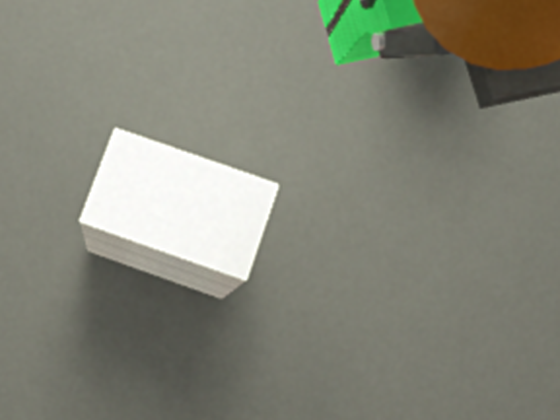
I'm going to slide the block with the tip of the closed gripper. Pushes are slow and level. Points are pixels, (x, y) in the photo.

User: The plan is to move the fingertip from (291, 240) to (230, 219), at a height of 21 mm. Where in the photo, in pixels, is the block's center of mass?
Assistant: (173, 221)

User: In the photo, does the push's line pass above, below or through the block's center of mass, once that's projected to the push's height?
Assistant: Above it

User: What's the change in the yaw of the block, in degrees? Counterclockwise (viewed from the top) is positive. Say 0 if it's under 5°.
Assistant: 21
